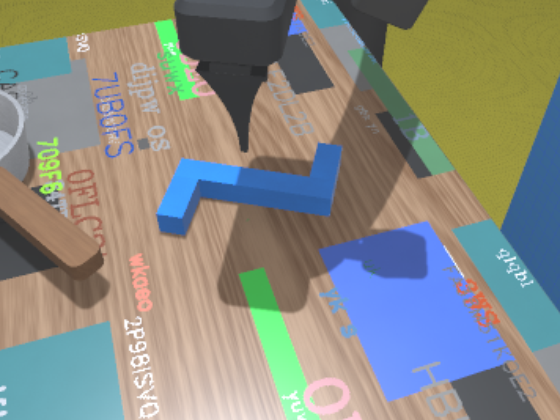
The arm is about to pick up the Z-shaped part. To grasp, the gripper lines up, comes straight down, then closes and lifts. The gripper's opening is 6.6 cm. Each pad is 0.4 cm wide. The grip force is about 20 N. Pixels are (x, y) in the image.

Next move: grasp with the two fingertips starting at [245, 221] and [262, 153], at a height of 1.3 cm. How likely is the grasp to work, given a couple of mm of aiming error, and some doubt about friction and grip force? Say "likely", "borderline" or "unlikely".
likely
